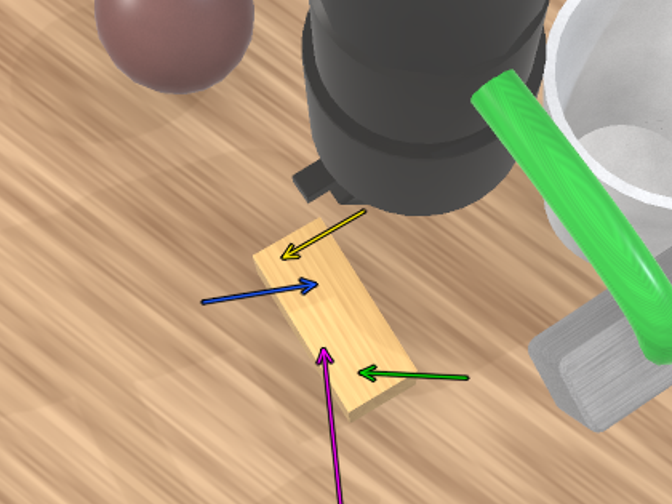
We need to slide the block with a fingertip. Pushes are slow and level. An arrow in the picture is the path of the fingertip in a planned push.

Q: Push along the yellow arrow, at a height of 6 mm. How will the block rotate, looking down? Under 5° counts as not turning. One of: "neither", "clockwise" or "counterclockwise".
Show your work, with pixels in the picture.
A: The push goes from (363, 211) to (283, 257).
In the picture, it goes mostly left.
The center of mass is at (335, 320).
The push's line passes above the center of mass.
Pushing left, above the center of mass, turns it counterclockwise.
Answer: counterclockwise
